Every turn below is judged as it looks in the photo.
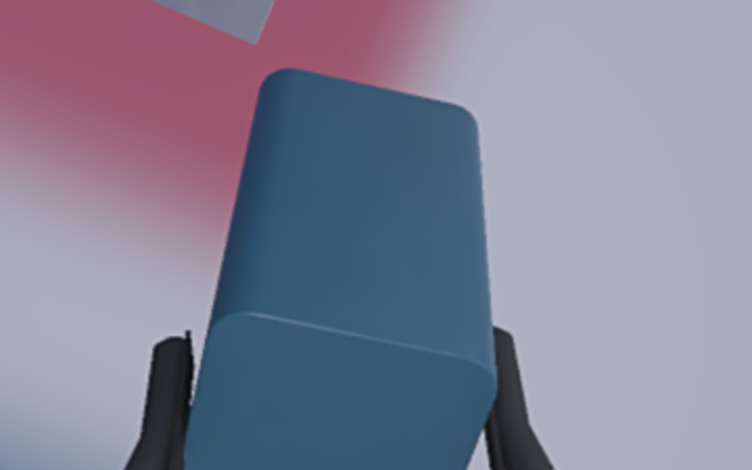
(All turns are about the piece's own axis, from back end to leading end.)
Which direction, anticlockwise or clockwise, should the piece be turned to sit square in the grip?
Anticlockwise
